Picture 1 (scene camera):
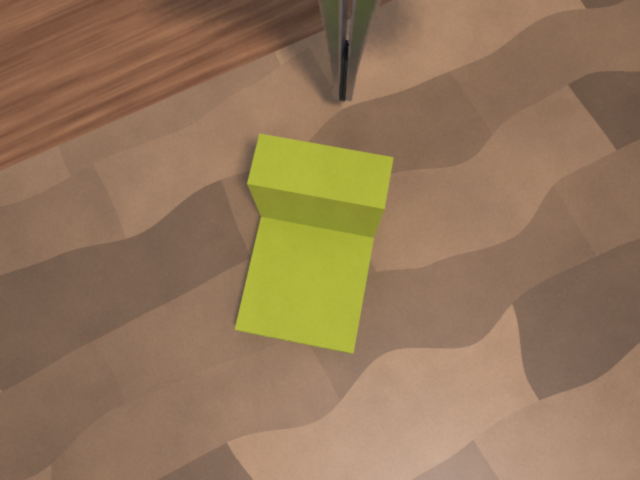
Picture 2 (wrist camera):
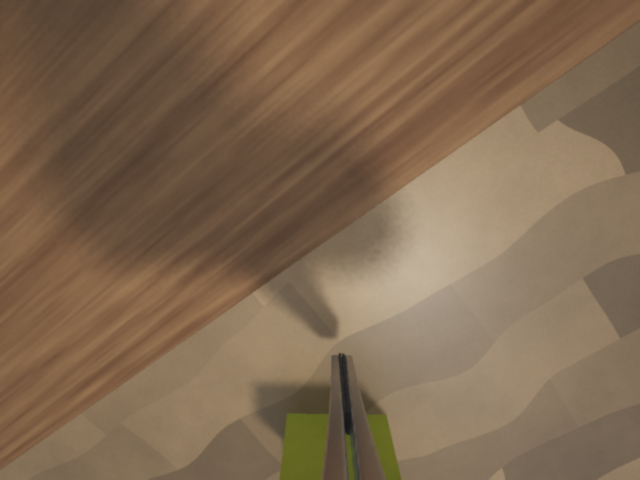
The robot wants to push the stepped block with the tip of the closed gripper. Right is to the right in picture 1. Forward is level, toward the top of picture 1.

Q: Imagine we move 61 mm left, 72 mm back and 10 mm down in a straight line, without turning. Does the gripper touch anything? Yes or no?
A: Yes
